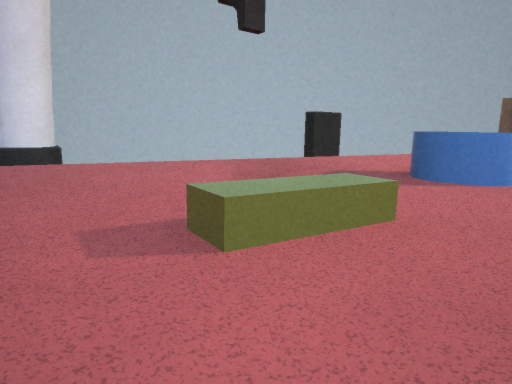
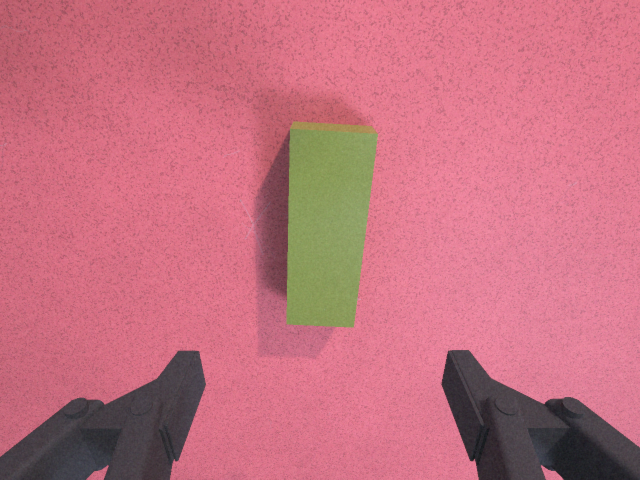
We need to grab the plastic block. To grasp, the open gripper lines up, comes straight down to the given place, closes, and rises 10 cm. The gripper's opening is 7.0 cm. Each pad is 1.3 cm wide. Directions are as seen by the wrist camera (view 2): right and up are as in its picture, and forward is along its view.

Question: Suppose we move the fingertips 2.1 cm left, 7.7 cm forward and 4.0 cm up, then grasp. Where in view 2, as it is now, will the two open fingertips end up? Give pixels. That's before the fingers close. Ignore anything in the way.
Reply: (212, 234) and (349, 233)

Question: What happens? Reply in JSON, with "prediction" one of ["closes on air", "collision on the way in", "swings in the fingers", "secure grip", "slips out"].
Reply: {"prediction": "collision on the way in"}
